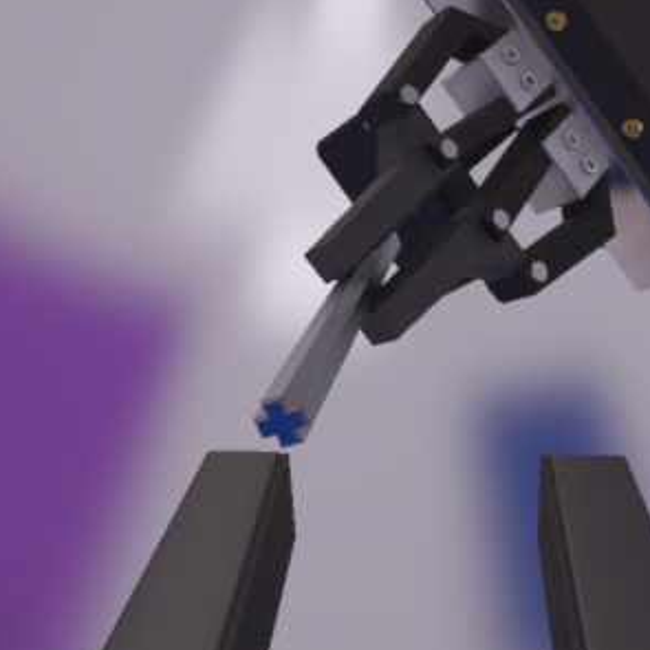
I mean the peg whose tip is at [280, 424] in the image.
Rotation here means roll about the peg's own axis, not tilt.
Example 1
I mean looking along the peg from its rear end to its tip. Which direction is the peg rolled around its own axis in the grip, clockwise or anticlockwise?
Anticlockwise
